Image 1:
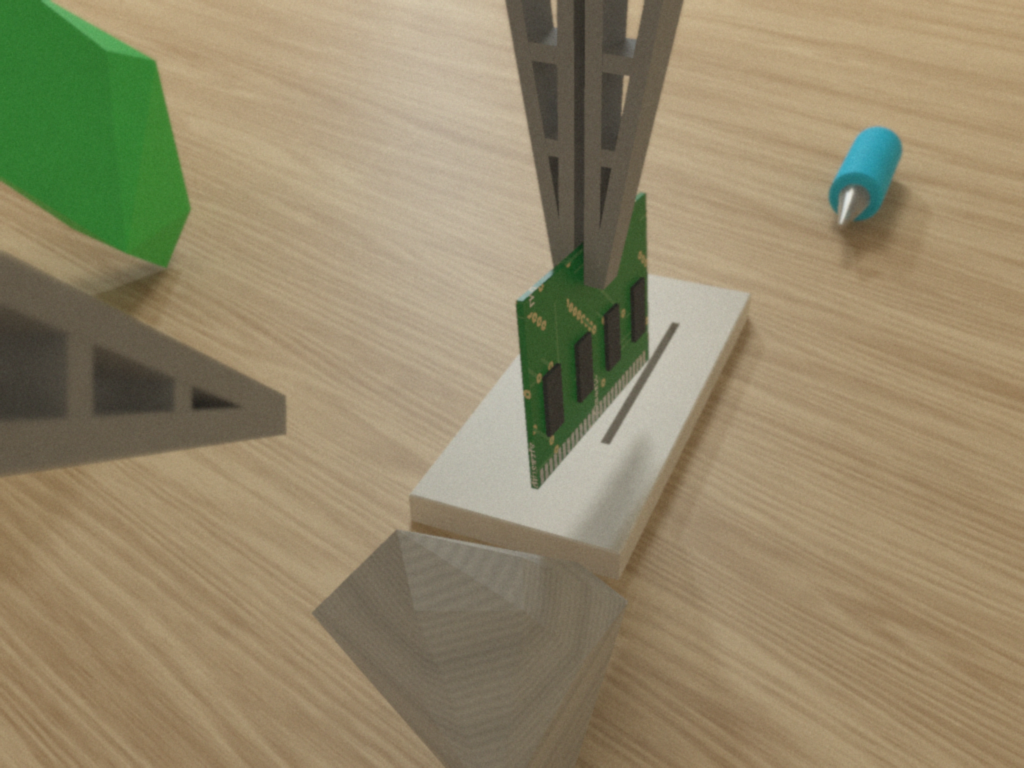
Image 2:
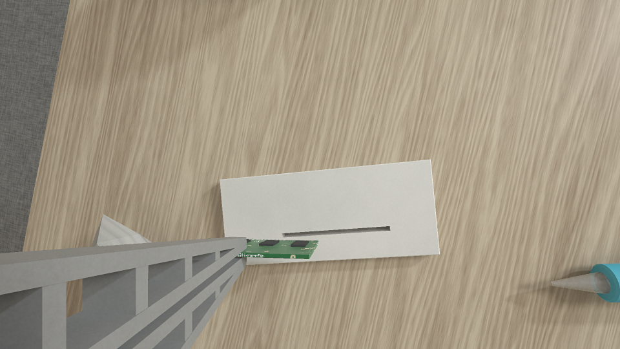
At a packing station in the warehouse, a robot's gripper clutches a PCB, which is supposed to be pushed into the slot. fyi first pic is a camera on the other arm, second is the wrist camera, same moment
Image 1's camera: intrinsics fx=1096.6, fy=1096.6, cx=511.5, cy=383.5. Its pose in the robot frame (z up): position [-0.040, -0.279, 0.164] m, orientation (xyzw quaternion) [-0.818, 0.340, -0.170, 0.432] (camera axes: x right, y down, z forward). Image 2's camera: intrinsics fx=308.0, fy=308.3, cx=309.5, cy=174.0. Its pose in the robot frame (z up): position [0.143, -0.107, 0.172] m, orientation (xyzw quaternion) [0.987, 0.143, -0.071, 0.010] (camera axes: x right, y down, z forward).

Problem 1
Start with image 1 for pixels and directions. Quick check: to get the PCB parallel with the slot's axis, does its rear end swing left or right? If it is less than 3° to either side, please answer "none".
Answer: Right
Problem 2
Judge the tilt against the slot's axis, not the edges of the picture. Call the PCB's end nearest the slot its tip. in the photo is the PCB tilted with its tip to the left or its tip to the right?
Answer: right
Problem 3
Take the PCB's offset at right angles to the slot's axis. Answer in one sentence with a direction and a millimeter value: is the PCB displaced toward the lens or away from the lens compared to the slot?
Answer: It is displaced 34 mm toward the lens.
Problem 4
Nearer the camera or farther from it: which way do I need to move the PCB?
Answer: Farther from it.
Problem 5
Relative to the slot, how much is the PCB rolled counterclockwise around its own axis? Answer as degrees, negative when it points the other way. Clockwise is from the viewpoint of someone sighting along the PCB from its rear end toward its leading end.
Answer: -5
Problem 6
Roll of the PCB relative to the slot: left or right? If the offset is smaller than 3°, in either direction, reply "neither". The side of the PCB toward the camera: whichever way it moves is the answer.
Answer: Left
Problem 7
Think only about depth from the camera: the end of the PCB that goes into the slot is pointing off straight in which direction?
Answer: Toward the camera
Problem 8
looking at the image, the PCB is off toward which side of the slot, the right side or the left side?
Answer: the left side
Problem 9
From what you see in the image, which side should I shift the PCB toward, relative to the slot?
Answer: The right
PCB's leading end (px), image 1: (595, 418)
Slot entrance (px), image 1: (643, 378)
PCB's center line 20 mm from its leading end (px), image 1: (591, 339)
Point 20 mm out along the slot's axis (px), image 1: (647, 309)
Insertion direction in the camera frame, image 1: [0.02, 0.82, 0.57]
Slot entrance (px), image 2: (334, 232)
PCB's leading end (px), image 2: (263, 240)
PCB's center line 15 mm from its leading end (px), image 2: (254, 244)
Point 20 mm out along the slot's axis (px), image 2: (332, 239)
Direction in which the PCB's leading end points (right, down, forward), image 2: [0.11, 0.09, 0.99]
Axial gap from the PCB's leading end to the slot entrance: 12 mm
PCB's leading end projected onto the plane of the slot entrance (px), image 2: (269, 236)
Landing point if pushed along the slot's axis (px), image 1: (593, 461)
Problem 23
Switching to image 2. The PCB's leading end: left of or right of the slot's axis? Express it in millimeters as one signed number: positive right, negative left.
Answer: -36
